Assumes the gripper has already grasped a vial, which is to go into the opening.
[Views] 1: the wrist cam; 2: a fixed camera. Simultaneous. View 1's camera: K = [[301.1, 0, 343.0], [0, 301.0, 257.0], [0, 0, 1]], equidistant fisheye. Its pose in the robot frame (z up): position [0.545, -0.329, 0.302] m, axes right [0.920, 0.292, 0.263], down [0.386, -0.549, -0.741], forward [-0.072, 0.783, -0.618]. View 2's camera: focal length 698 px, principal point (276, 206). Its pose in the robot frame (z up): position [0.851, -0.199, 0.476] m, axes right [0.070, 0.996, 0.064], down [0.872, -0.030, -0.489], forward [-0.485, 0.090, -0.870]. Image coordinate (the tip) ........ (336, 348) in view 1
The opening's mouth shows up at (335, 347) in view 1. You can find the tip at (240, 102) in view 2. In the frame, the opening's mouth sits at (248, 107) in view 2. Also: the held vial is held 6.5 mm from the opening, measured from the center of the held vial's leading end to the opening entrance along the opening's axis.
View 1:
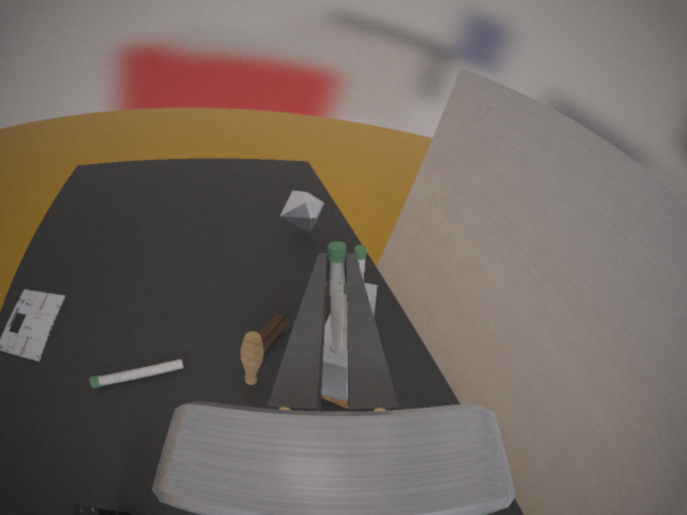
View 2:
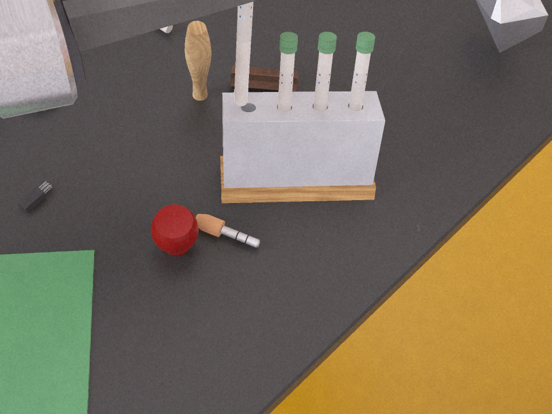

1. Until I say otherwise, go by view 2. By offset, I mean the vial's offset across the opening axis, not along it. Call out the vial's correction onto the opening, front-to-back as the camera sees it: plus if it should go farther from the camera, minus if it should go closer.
+3.3 mm

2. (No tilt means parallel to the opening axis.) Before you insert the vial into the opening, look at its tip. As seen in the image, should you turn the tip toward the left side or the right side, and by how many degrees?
The right side, 2 degrees

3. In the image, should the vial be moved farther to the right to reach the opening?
Yes

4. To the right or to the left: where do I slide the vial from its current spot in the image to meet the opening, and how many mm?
To the right, 5.5 mm
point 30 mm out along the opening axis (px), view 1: (335, 324)
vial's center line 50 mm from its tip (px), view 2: (243, 39)
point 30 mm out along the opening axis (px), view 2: (249, 71)
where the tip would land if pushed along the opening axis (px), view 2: (240, 110)
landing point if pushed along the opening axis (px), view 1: (336, 352)
